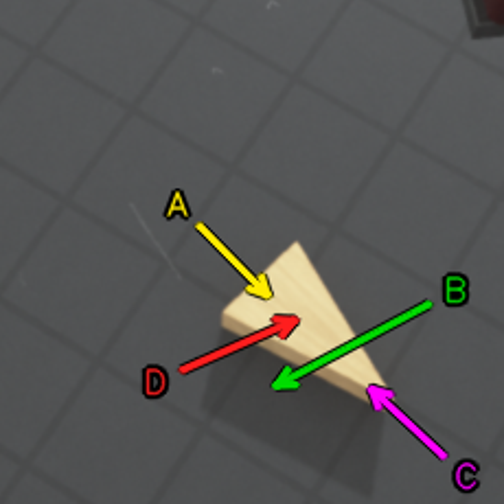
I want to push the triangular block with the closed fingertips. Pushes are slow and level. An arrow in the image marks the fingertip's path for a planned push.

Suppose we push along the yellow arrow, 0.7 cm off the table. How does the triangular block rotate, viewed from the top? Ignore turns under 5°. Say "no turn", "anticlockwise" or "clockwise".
no turn
